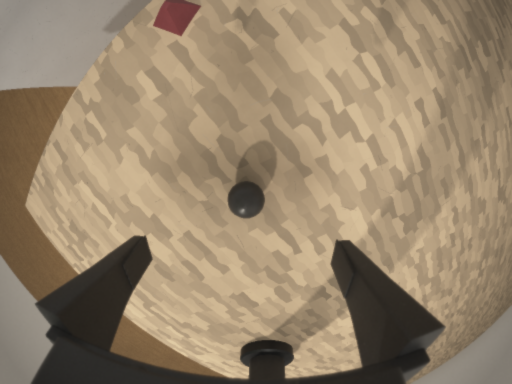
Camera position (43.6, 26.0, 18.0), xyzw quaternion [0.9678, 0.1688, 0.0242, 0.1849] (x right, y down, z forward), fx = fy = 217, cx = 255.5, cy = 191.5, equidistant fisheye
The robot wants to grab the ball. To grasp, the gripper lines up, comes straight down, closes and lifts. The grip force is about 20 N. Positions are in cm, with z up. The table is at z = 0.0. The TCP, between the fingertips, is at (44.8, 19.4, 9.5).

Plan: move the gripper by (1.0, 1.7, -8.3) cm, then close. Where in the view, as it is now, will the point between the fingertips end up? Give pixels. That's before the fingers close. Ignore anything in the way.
(265, 177)

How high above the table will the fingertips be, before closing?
1.2 cm

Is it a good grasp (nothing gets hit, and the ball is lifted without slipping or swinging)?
No

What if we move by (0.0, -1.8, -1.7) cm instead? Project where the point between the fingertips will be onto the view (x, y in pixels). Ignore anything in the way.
(231, 258)

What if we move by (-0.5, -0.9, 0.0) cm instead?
(223, 263)

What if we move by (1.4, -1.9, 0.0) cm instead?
(252, 285)

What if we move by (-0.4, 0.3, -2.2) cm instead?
(235, 223)
